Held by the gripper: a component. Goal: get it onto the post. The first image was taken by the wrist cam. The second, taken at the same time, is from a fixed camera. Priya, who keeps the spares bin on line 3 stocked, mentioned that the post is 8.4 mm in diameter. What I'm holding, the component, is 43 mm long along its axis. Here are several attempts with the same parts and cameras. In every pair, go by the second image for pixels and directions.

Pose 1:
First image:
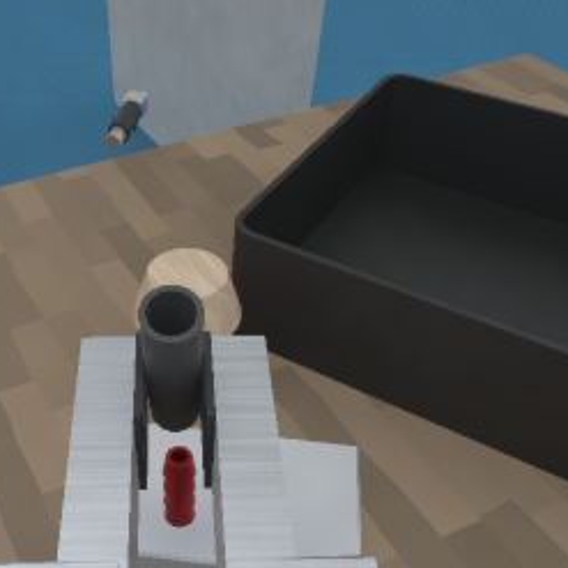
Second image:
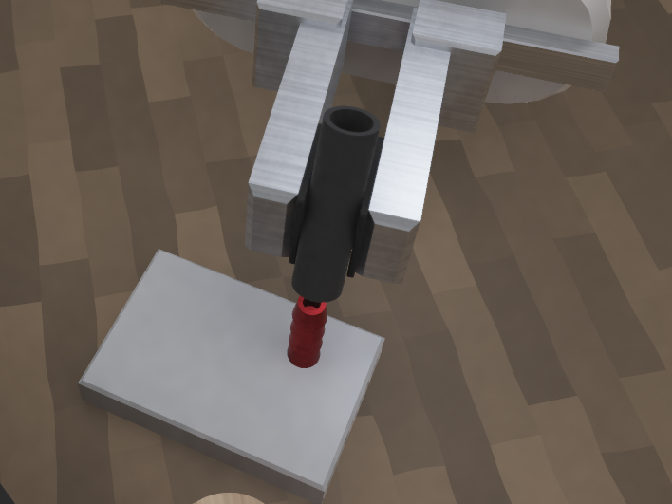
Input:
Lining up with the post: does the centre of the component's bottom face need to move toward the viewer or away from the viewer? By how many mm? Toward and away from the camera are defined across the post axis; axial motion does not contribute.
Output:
away, 3.5 mm
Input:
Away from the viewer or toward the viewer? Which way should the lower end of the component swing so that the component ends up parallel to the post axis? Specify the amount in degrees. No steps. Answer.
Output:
away, 19°
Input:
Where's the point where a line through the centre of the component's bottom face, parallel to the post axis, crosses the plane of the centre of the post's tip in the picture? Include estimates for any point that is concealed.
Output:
(311, 316)

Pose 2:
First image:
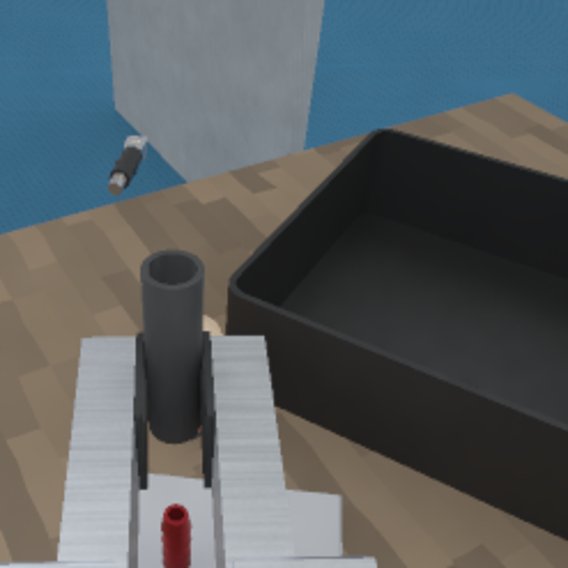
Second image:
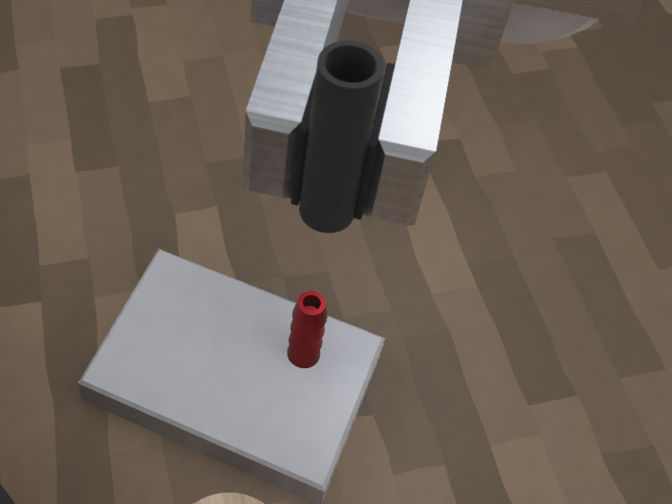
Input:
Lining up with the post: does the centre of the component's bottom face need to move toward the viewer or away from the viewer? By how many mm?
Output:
0.0 mm
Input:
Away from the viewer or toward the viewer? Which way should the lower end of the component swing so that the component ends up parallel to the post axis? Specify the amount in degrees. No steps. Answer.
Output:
0°
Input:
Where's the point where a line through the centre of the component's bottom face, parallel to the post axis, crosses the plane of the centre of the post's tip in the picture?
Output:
(311, 302)
